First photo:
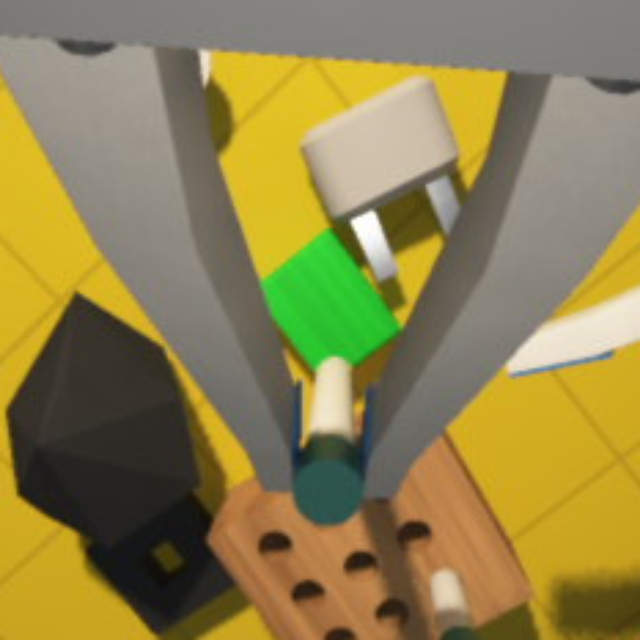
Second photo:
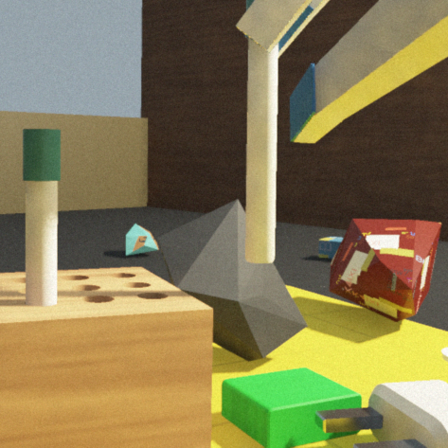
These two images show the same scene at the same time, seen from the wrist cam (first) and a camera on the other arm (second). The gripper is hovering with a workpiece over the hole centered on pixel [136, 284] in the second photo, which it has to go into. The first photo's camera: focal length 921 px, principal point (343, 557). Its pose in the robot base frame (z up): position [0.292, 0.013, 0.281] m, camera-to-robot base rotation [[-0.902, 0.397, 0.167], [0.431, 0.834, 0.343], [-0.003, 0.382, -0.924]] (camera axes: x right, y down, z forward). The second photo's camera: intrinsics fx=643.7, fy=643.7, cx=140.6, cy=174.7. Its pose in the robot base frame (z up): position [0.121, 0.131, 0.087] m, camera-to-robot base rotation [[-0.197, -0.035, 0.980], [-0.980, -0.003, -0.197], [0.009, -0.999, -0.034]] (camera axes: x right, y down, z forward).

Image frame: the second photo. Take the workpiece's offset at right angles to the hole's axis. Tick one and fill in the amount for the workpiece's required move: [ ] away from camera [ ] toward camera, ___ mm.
Away from camera, 8.5 mm
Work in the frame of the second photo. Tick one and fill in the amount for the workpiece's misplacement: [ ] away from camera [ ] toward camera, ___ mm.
Toward camera, 8.5 mm
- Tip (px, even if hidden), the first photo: (334, 375)
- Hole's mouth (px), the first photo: (328, 516)
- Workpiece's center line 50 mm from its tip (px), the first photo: (331, 425)
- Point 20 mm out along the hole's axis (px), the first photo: (327, 543)
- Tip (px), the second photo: (259, 261)
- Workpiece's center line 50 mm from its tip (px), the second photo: (262, 104)
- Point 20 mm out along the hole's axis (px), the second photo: (137, 226)
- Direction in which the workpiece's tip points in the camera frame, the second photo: [-0.01, 1.00, 0.03]
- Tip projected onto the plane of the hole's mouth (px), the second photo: (259, 293)
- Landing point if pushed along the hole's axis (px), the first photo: (335, 367)
